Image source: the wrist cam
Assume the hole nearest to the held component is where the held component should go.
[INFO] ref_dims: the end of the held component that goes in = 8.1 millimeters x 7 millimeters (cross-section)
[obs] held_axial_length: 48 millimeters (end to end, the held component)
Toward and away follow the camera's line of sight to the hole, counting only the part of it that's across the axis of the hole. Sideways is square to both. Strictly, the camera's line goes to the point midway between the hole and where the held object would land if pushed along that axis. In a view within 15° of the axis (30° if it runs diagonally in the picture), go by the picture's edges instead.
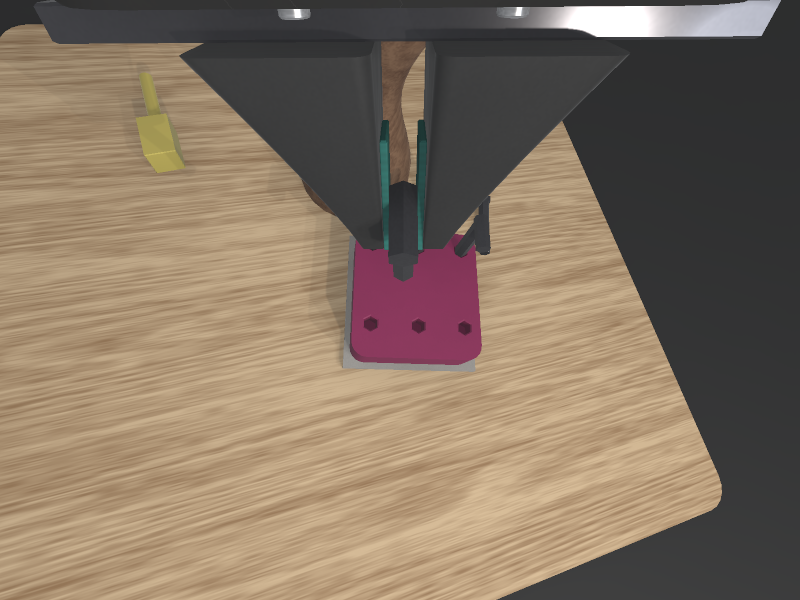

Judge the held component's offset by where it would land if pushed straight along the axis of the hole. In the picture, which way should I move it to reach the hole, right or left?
left
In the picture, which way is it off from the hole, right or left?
right
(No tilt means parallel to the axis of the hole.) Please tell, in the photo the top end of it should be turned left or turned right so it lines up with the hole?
right
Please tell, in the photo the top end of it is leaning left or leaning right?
left
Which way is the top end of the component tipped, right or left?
It's tipped left.
